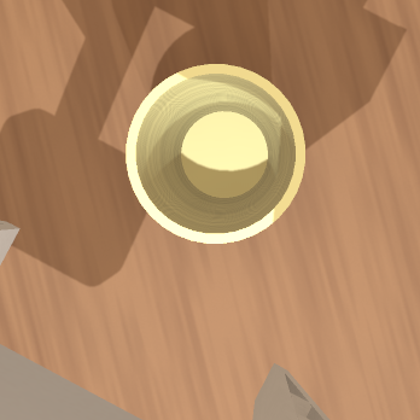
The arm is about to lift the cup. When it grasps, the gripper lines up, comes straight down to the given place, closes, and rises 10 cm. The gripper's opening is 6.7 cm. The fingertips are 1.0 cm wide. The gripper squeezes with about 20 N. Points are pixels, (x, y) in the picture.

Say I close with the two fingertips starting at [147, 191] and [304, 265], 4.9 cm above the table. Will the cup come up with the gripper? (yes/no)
no
